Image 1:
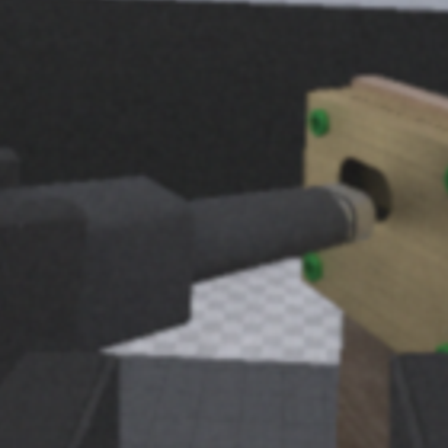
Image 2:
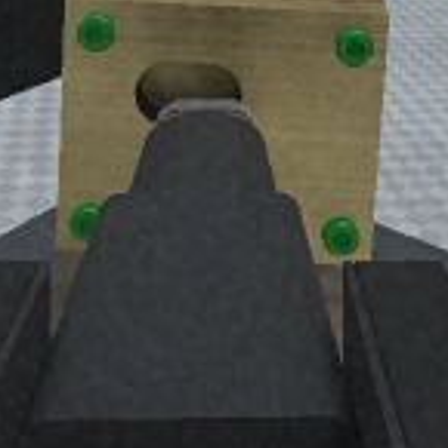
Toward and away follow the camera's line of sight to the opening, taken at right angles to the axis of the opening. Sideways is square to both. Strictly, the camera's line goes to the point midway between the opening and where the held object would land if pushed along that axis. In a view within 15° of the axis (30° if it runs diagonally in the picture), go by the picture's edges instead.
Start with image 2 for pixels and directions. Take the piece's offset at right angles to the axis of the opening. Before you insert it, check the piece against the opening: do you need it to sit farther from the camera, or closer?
Closer

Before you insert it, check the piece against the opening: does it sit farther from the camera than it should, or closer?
Farther

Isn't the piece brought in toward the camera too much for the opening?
No

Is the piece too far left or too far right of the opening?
right

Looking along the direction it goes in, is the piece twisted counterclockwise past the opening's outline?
Yes.

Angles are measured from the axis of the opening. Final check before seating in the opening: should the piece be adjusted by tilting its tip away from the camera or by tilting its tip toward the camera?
It should be adjusted by tilting its tip 2° toward the camera.
